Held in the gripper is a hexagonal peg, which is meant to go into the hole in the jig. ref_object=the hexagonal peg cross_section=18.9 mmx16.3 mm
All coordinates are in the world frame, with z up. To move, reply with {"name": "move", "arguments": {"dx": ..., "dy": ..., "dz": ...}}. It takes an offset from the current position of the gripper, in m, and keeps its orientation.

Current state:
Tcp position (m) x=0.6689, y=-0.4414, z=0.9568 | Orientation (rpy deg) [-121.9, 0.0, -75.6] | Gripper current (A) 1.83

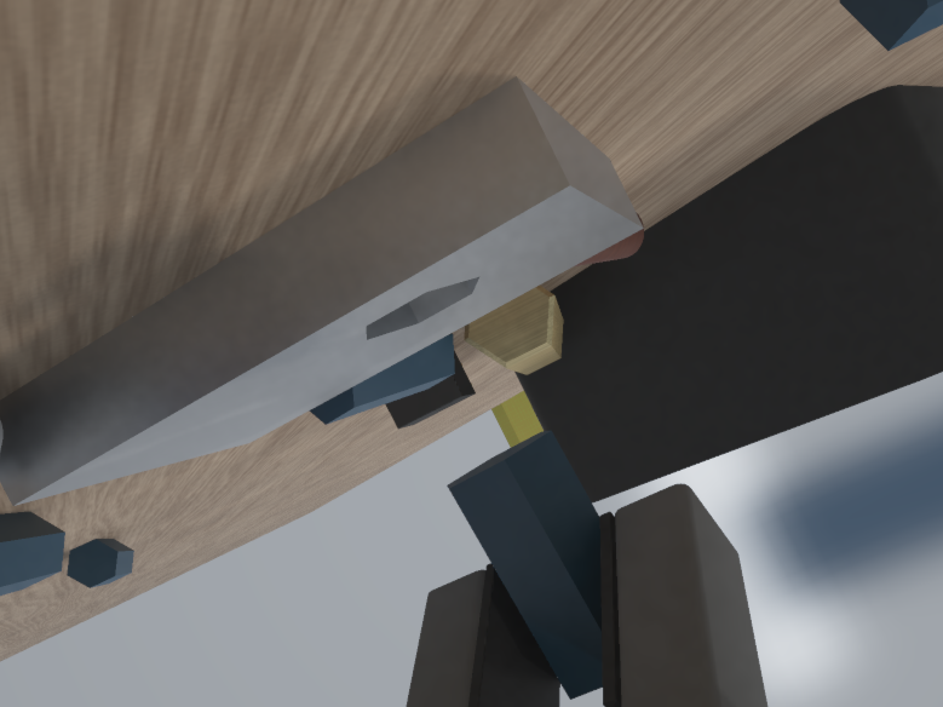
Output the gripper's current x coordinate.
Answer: 0.6689 m
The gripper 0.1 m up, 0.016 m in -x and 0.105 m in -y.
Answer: {"name": "move", "arguments": {"dx": -0.0160, "dy": -0.1050, "dz": 0.1000}}
